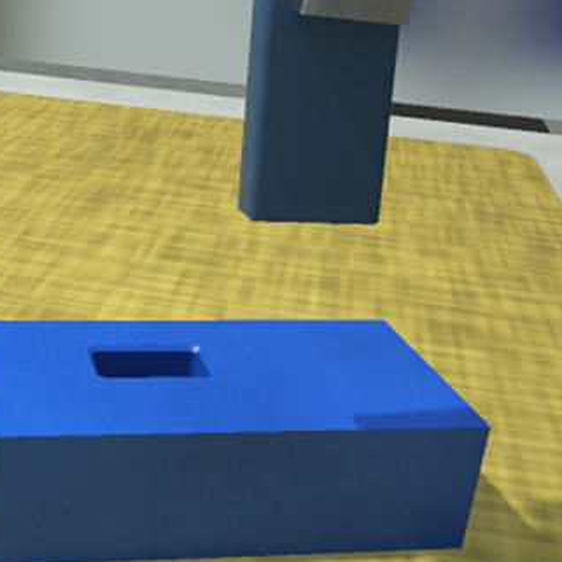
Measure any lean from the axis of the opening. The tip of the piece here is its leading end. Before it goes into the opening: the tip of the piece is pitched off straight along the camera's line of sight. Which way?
Toward the lens
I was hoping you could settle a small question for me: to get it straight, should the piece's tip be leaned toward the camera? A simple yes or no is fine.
No
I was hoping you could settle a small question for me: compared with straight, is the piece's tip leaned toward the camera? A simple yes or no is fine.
Yes
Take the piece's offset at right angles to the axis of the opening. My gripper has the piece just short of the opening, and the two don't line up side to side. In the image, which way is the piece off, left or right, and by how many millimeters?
Right, 24.0 mm
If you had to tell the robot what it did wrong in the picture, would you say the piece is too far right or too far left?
I'd say it's too far right.
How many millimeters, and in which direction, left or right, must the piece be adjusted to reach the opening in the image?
24.0 mm, left
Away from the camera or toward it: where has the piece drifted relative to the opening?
Toward it
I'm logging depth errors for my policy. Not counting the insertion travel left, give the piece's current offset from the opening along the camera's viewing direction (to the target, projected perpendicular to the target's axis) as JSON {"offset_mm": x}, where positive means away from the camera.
{"offset_mm": -20.2}
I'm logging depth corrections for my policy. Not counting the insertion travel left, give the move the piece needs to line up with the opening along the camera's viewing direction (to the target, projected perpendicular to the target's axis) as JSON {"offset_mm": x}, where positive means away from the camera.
{"offset_mm": 20.2}
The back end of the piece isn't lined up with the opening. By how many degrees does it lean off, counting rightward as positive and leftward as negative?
-3°
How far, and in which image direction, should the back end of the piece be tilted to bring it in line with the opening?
3° to the right
